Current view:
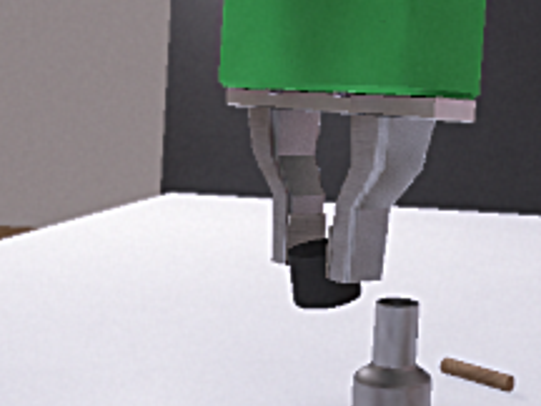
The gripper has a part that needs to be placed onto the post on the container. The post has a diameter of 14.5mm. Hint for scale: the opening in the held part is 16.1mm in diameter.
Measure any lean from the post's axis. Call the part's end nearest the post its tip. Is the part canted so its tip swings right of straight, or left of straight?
Right
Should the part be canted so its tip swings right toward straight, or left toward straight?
Left
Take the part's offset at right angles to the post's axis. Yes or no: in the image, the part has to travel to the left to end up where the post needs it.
No
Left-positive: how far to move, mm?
-21.7 mm
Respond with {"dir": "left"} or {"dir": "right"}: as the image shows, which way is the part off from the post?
{"dir": "left"}
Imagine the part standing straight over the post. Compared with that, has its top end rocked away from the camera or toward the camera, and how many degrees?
Toward the camera, 7 degrees.
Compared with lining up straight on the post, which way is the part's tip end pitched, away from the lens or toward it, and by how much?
Away from the lens, 7°
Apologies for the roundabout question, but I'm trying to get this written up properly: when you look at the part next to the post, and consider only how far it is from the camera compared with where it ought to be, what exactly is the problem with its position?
It's too close to the camera
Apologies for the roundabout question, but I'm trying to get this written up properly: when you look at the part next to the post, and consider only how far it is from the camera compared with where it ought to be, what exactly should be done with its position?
Move it farther from the camera
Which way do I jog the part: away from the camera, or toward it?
away
